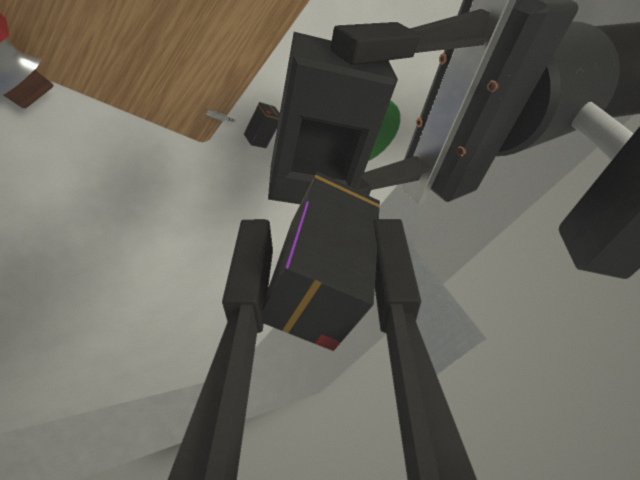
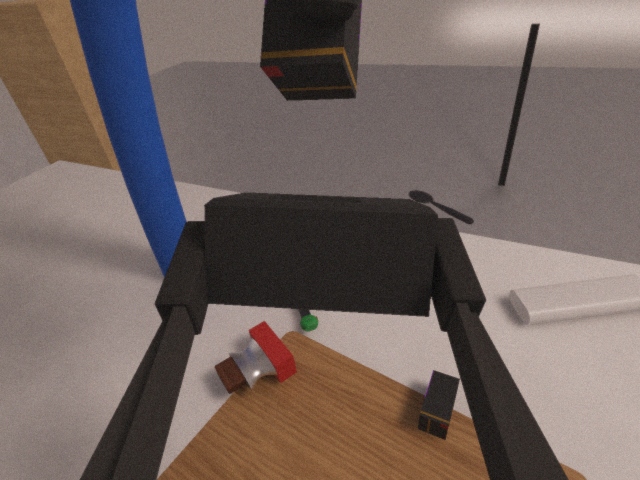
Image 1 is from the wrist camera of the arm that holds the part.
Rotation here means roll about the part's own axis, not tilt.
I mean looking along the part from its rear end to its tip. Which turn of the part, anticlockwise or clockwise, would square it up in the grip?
Anticlockwise
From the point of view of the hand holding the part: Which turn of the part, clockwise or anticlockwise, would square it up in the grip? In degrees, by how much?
24° anticlockwise
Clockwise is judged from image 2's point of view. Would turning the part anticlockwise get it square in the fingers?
No
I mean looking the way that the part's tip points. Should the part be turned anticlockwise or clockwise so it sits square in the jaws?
Anticlockwise
